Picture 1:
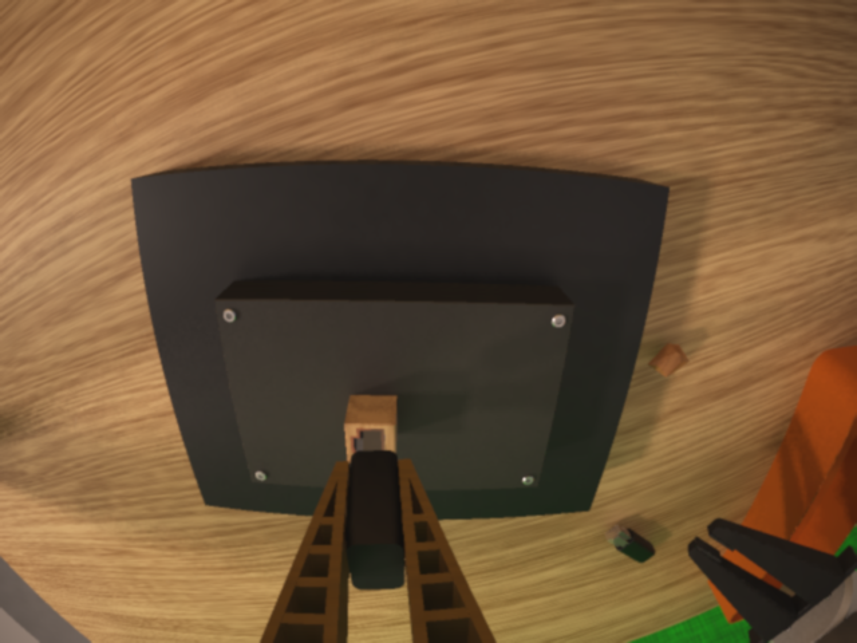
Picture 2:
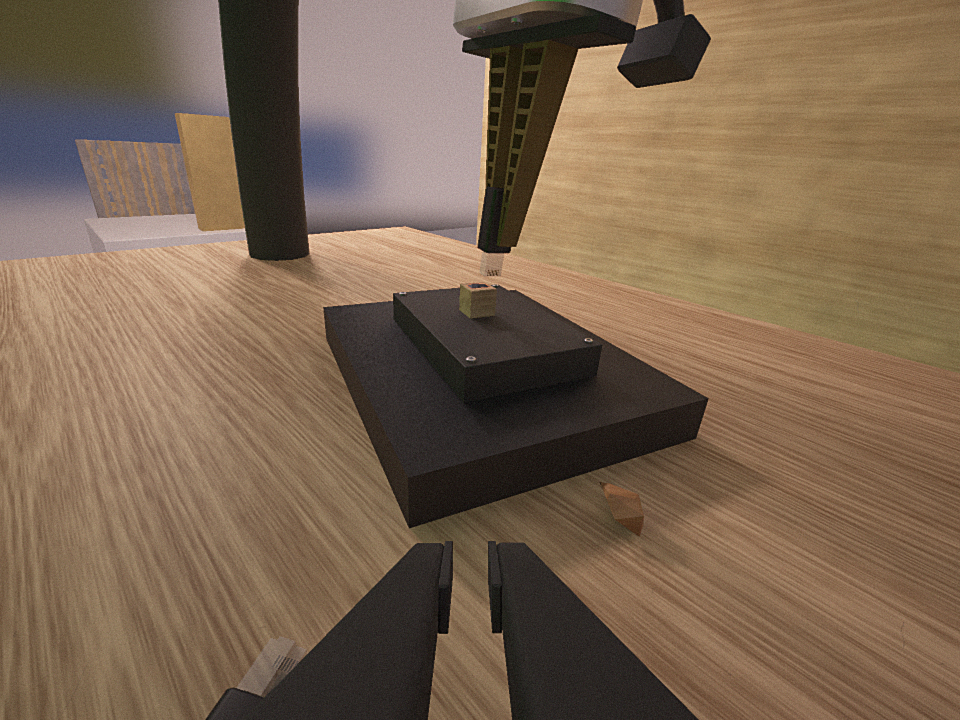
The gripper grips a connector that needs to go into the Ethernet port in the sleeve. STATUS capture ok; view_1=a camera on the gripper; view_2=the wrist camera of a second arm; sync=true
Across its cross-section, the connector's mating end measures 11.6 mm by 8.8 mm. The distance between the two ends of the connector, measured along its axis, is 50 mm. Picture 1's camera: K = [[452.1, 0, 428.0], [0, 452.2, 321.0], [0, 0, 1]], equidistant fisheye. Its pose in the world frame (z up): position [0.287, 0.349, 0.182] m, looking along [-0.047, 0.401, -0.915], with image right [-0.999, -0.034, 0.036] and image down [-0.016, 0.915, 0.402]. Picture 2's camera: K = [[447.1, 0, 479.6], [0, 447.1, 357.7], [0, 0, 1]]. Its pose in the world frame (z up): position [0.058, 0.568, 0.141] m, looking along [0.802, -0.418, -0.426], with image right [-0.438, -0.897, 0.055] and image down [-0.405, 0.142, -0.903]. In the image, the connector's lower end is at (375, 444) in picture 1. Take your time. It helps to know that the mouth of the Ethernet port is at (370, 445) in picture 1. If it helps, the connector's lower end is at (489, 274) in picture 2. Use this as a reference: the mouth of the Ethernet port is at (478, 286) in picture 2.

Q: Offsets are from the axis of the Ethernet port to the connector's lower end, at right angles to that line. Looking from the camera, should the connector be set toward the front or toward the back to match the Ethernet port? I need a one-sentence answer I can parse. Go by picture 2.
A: It should be set toward the front.
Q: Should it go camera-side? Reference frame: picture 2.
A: Yes.
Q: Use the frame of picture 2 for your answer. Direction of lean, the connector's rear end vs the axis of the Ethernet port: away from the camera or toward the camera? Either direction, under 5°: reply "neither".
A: neither
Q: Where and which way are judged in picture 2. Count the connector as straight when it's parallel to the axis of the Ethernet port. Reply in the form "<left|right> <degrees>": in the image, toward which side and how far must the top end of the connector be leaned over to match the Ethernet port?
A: left 5
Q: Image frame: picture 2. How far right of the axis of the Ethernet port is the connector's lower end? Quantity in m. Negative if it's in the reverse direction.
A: 0.0066
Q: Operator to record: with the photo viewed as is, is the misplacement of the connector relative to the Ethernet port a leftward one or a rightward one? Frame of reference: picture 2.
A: Rightward
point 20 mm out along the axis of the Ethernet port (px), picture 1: (366, 486)
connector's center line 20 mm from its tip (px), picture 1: (375, 485)
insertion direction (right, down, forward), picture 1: [-0.04, -0.40, 0.91]
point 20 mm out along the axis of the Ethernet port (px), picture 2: (480, 253)
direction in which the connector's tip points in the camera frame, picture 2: [-0.14, 0.88, 0.45]
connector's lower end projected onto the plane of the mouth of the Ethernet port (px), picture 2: (489, 286)
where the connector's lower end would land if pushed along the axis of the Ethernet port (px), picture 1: (376, 430)
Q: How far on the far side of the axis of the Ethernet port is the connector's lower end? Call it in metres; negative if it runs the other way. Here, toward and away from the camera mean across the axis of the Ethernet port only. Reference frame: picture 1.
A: -0.0065
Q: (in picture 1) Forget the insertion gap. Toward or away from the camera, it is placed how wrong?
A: Too much toward the camera
